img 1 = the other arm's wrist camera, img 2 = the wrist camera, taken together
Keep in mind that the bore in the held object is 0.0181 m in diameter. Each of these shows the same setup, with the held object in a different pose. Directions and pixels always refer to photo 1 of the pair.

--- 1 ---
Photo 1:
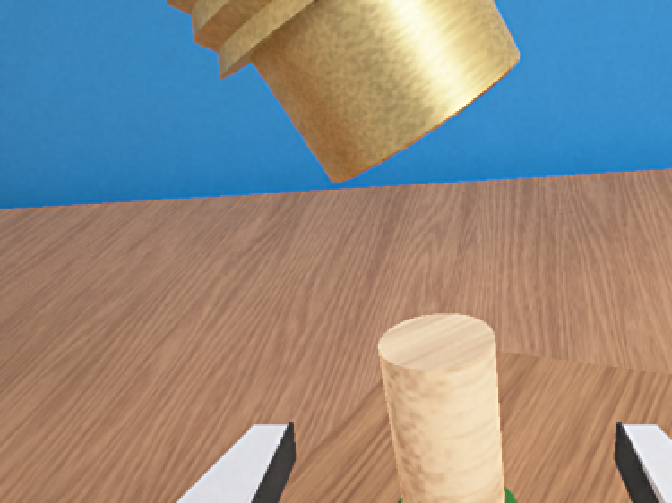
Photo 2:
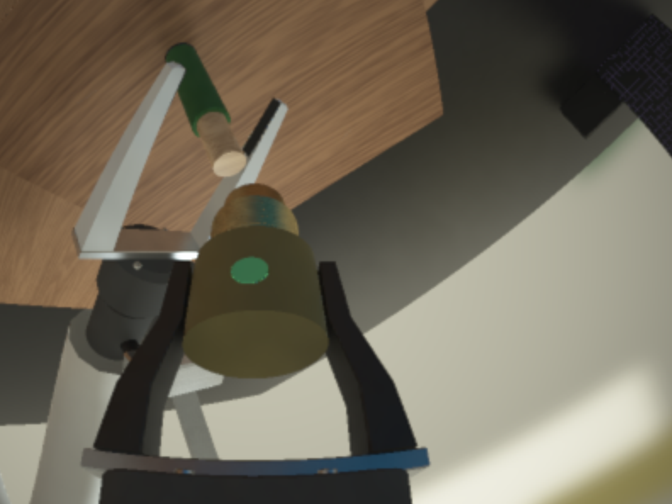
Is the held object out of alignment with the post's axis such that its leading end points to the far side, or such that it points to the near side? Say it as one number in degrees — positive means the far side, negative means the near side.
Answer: -6
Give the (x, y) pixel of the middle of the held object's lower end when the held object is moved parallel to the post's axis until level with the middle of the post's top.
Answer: (445, 334)

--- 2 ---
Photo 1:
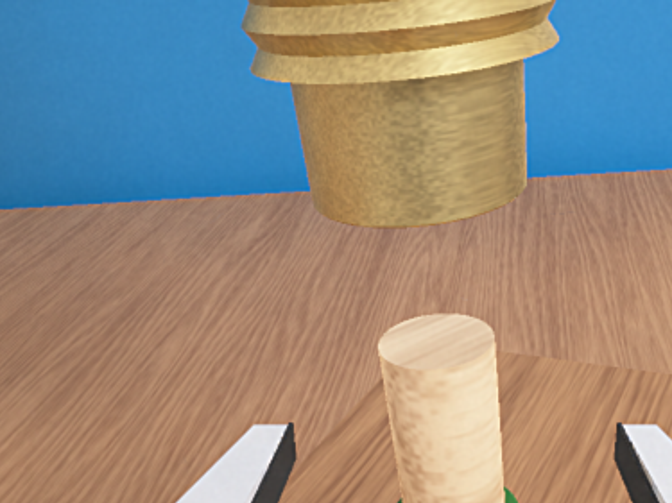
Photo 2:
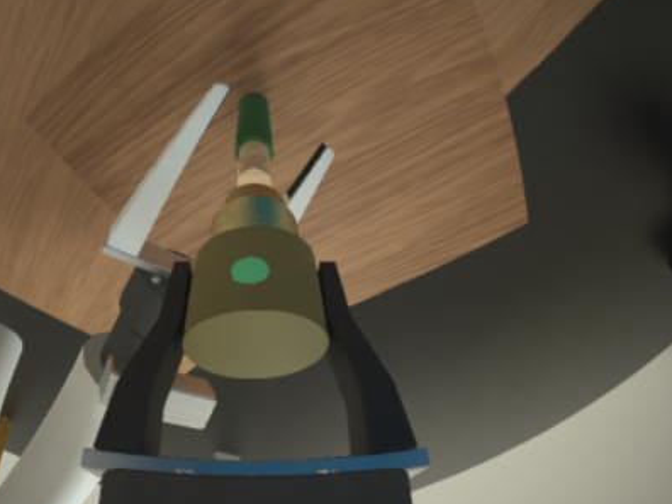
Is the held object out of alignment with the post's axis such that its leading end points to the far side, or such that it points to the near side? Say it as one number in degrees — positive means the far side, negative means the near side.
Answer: 0
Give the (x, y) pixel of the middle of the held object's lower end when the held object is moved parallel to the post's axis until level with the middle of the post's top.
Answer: (436, 340)

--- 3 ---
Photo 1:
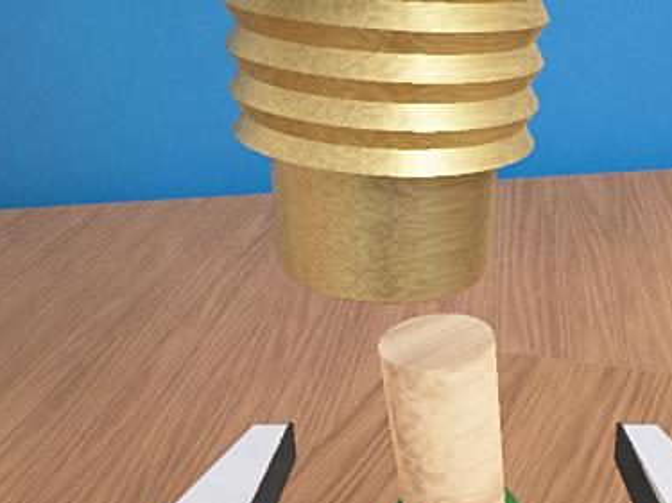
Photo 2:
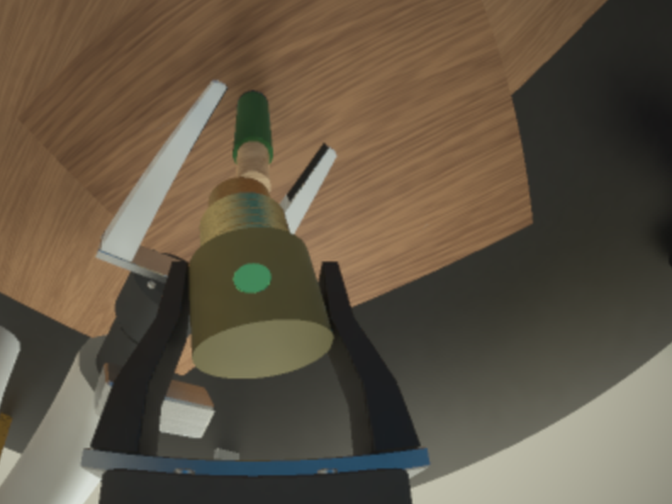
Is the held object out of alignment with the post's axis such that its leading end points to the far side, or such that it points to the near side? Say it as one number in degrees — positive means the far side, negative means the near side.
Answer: 1
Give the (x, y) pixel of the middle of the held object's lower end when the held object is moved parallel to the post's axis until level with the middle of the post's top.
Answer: (396, 350)

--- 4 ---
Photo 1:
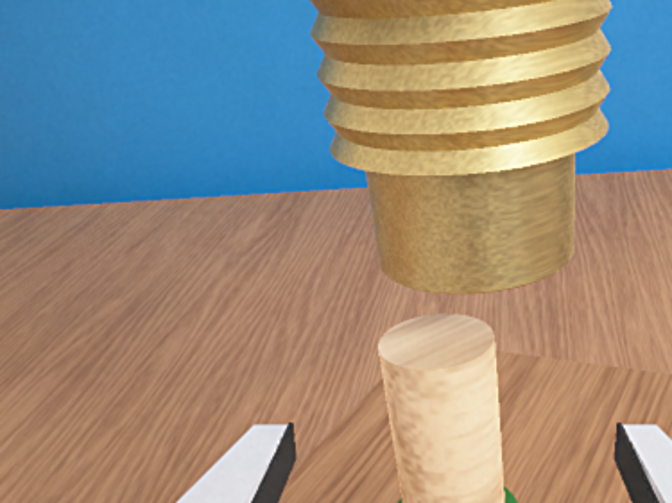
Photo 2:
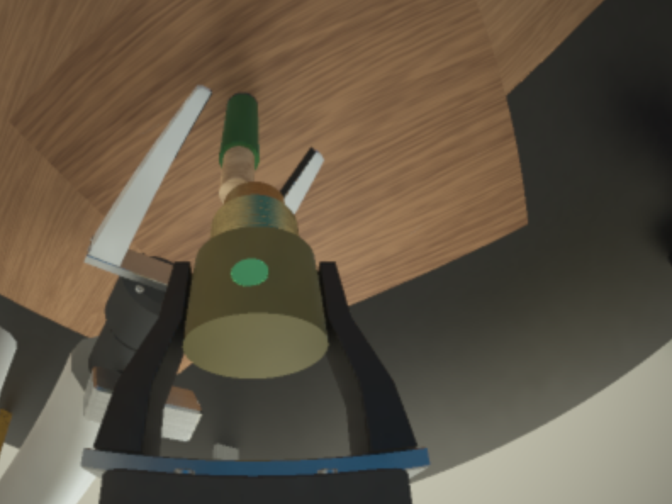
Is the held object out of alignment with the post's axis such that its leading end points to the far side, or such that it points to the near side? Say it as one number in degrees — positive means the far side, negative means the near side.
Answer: 0
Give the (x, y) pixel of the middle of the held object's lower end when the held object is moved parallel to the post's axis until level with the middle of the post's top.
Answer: (481, 322)
